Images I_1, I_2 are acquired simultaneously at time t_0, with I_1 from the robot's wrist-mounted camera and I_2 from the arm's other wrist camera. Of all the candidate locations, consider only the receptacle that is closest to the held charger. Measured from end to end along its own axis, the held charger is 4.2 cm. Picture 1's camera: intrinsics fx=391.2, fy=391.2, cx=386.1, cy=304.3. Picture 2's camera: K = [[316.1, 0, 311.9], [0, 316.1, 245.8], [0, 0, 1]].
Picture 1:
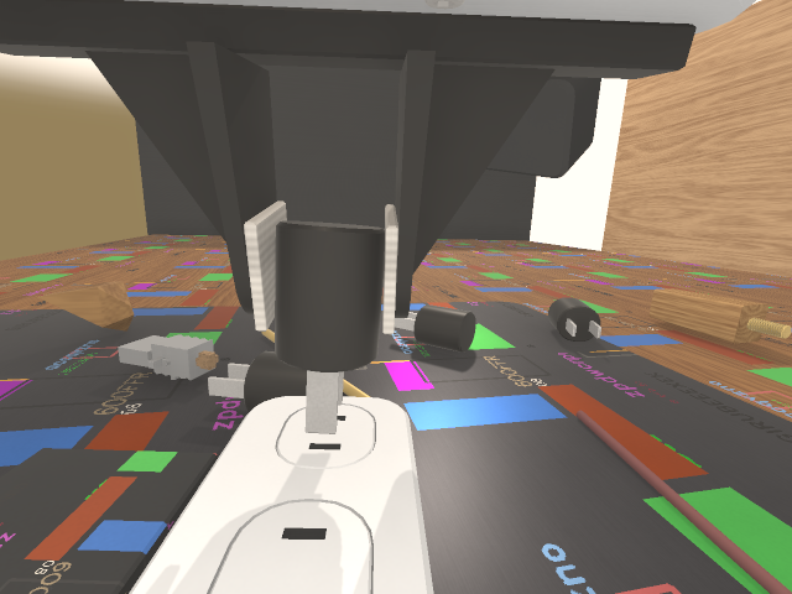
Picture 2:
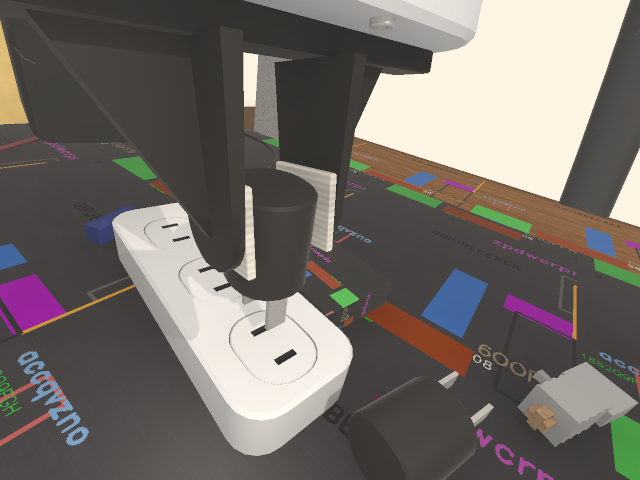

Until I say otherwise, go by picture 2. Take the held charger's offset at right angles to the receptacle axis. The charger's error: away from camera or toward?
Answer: Away from the camera.
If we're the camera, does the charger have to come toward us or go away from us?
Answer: toward us
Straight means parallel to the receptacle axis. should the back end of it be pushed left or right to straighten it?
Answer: right
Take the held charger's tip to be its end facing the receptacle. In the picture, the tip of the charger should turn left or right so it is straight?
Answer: left
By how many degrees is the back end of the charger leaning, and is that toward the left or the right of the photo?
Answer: 2°, toward the left.
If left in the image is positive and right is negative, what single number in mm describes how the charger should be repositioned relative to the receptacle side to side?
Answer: -4 mm
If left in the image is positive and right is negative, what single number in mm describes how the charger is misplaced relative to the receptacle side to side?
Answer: +4 mm
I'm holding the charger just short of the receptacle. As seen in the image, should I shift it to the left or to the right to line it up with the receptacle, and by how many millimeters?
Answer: To the right, 4 mm
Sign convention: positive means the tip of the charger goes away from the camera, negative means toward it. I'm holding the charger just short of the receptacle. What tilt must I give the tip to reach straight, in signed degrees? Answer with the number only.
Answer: -2
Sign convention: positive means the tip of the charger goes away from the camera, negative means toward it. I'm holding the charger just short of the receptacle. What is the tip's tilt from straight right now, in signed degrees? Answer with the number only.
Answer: 2
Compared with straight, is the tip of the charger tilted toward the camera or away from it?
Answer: The tip is tilted 2° away from the camera.
